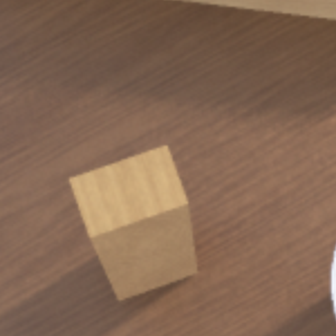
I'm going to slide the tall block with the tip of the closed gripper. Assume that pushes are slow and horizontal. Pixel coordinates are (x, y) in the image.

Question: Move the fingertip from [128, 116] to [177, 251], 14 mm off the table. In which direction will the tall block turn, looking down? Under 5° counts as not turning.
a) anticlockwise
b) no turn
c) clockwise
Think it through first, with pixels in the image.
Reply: In the image, it goes mostly down.
The center of mass is at [140, 231]. Projected to the push's height, it's at [147, 255].
The push's line passes right of the center of mass.
Pushing down, right of the center of mass, turns it clockwise.
Answer: c
